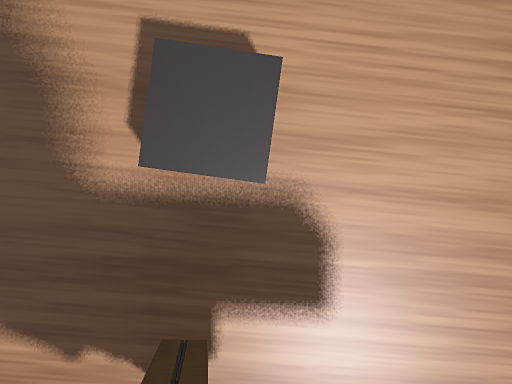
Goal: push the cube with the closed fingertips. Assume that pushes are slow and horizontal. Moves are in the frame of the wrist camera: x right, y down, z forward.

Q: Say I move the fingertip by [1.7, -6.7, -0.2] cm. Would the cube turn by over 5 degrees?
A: Yes
